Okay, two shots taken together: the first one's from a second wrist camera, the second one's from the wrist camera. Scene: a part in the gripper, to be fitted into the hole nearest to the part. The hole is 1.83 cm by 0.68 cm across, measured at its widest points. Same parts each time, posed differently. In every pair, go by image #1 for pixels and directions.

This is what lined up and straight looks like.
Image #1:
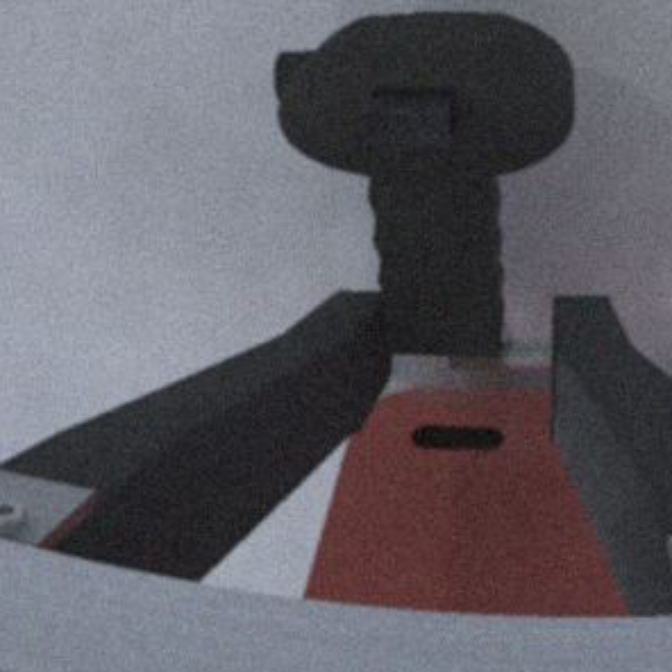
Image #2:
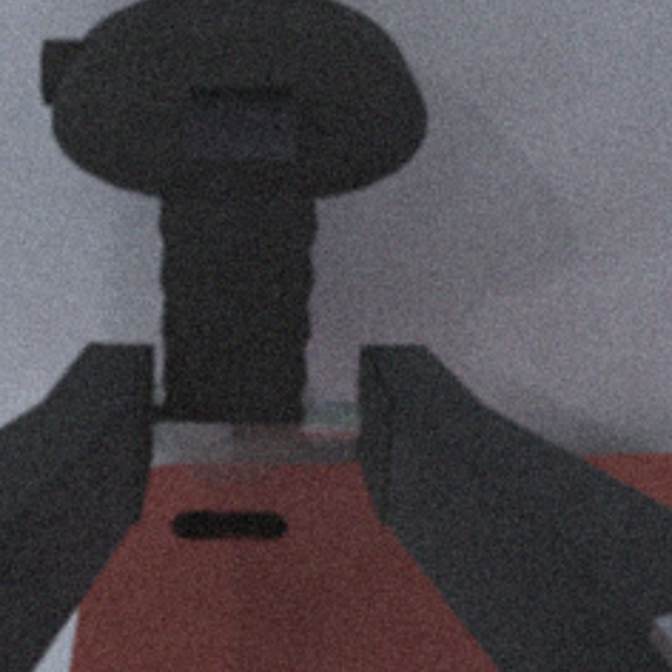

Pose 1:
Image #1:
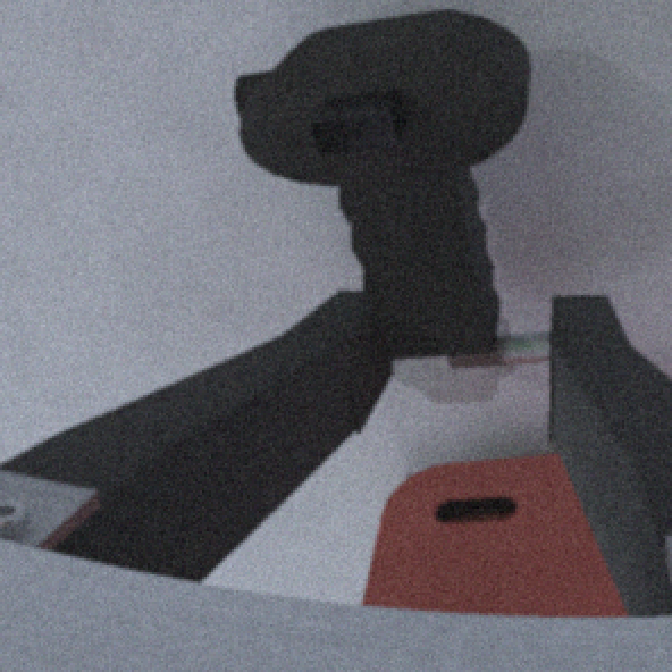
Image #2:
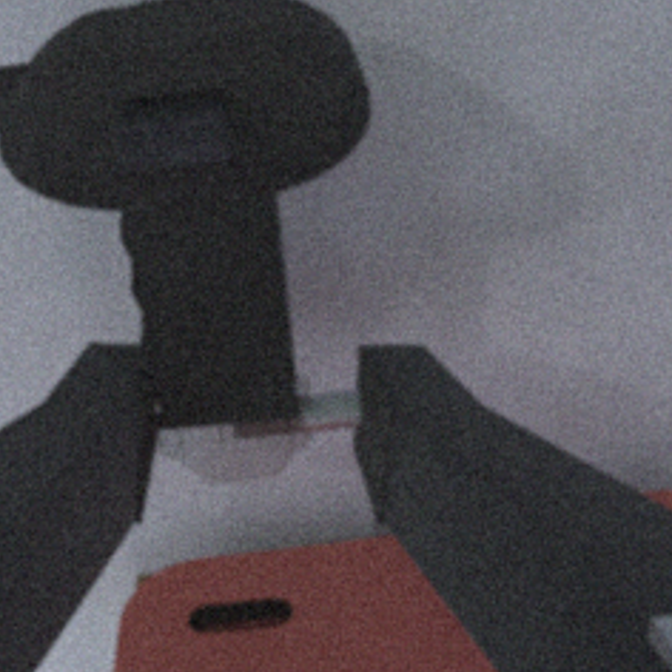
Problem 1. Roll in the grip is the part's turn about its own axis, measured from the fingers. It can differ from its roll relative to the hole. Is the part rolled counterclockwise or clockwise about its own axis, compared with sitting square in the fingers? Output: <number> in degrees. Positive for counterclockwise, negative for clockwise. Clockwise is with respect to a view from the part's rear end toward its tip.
0
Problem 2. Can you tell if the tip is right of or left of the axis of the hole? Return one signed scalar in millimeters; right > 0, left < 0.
4.6
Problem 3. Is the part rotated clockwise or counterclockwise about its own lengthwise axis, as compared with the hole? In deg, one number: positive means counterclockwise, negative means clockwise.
0
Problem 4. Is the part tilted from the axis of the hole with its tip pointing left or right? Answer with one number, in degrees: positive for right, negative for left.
-2
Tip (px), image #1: [461, 396]
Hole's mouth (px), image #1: [475, 510]
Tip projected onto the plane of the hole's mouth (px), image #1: [497, 509]
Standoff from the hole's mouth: 34.3 mm

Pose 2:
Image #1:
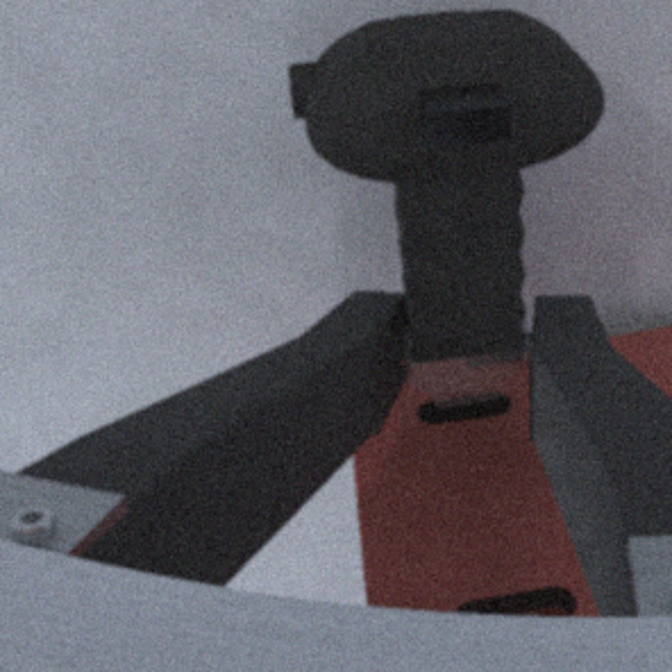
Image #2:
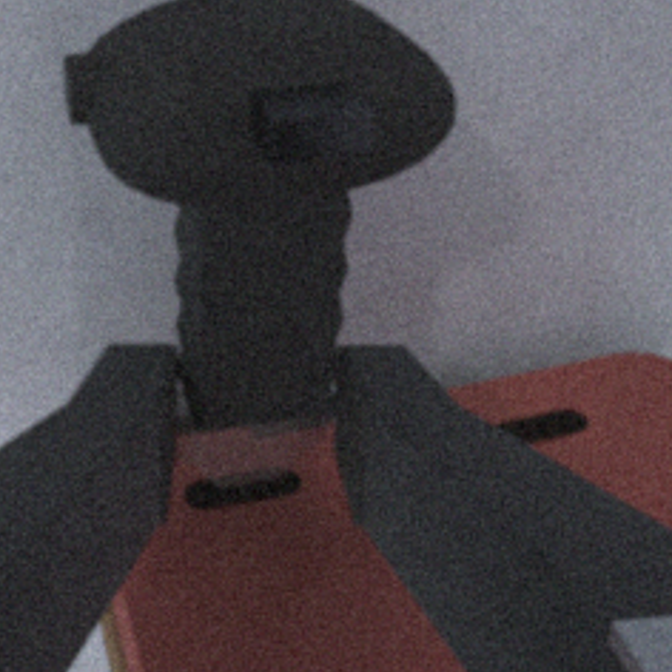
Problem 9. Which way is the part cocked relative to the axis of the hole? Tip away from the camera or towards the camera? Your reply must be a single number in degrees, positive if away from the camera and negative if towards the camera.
1
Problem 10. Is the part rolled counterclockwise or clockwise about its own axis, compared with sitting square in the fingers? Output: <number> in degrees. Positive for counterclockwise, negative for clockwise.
15
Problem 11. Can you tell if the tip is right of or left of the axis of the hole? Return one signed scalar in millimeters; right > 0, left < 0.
0.9
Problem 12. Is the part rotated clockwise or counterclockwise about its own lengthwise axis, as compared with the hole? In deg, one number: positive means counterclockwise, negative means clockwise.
0
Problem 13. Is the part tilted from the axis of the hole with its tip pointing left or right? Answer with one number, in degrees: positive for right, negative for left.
0
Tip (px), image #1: [468, 397]
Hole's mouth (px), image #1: [464, 408]
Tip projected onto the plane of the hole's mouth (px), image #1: [469, 408]
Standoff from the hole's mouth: 2.8 mm

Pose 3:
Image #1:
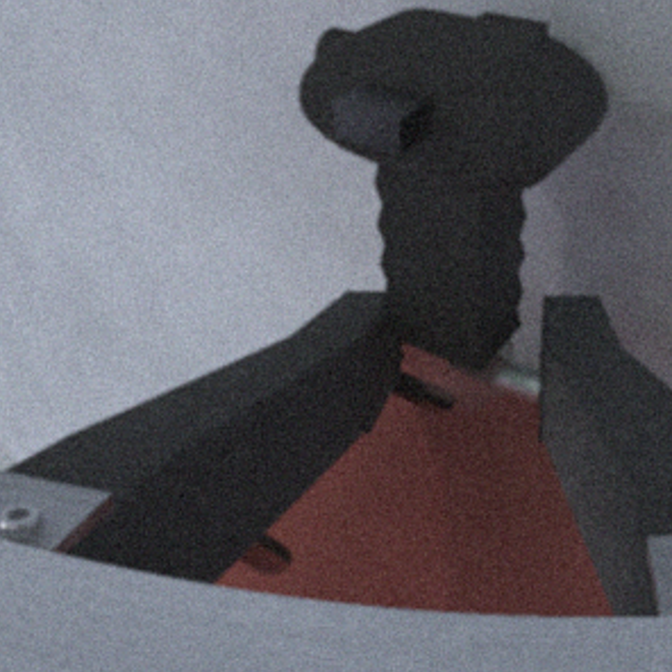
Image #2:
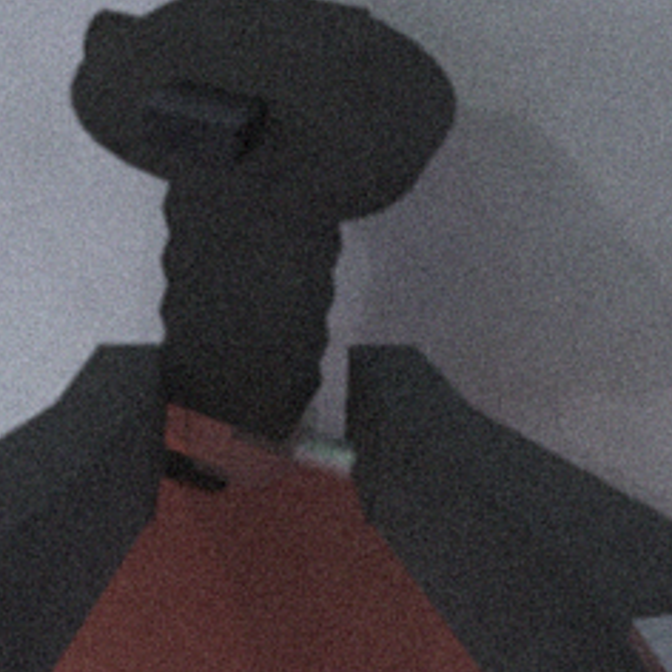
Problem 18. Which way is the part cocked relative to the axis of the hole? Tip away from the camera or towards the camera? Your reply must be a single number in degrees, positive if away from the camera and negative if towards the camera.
2
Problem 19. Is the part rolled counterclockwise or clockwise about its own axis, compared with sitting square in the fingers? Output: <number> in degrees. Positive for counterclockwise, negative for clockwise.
-26
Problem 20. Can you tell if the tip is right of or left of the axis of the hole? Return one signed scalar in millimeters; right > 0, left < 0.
7.5
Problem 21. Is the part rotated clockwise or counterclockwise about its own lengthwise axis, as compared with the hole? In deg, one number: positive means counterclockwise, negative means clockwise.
3
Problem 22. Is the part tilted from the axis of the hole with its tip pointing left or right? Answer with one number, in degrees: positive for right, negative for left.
-2
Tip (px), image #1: [455, 396]
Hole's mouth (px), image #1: [415, 390]
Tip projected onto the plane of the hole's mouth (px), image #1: [456, 409]
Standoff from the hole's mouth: 3.3 mm

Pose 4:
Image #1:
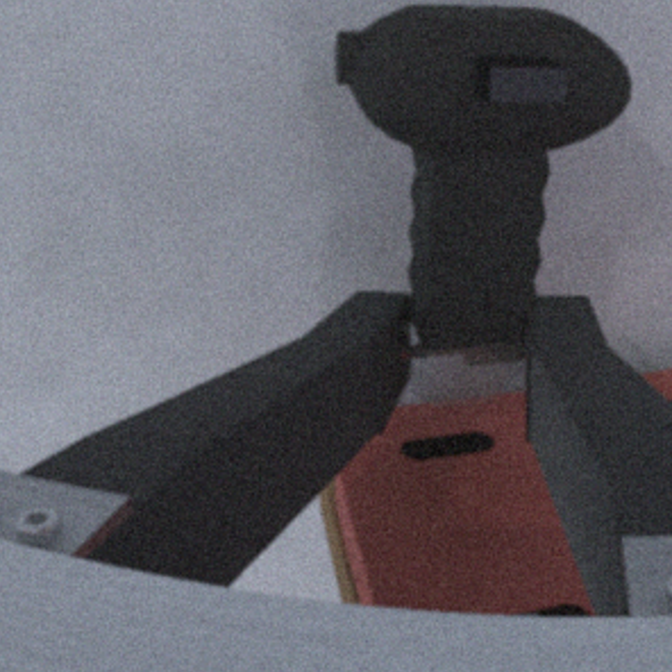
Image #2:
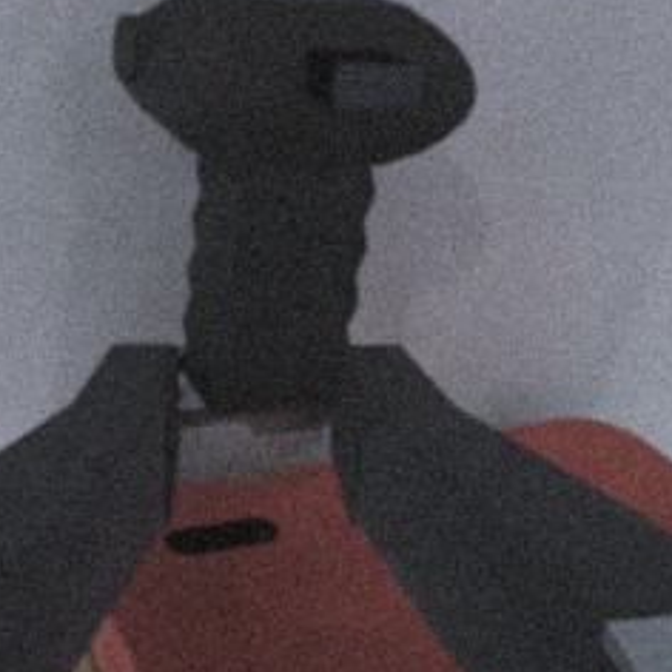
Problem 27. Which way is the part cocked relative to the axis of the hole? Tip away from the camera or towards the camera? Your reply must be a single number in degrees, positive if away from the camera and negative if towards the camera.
0
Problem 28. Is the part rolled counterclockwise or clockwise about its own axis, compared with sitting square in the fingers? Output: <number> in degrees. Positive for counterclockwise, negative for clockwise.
22
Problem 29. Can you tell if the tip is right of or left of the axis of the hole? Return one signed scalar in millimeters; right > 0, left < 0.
2.4
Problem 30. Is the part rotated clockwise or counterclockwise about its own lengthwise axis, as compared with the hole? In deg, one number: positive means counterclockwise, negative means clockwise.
-1
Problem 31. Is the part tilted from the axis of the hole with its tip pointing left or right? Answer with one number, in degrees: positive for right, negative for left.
0
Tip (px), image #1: [463, 400]
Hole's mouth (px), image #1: [448, 445]
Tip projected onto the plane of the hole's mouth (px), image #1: [461, 442]
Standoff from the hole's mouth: 9.8 mm
